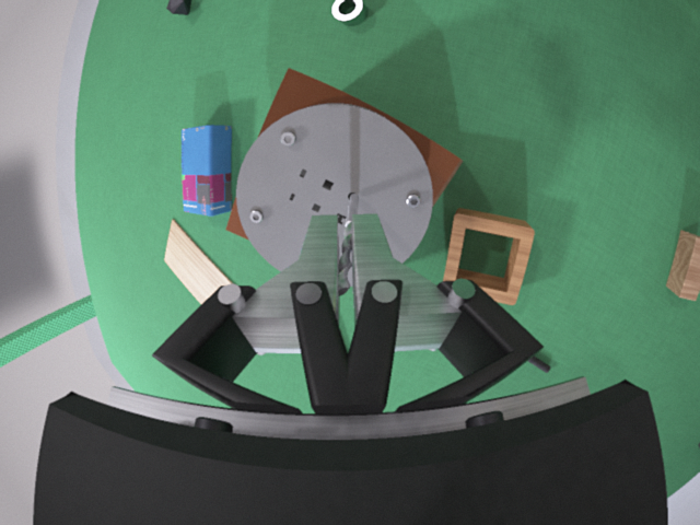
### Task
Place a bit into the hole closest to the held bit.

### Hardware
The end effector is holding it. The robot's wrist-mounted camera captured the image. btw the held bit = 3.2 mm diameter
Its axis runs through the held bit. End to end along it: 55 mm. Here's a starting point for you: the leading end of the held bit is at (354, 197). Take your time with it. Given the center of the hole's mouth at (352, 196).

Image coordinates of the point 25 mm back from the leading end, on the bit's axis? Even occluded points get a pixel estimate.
(350, 226)

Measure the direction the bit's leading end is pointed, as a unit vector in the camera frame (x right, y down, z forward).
[0.08, -0.53, 0.84]

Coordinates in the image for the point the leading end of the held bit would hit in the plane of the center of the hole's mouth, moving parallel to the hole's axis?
(354, 196)

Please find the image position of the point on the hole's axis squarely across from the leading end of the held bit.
(352, 197)

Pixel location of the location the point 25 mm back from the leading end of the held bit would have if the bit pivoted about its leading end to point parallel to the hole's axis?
(355, 227)

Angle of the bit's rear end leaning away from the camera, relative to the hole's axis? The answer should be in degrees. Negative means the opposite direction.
0

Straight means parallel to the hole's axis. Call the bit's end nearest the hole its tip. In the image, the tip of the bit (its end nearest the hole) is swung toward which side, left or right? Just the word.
right

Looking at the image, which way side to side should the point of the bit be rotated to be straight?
Left
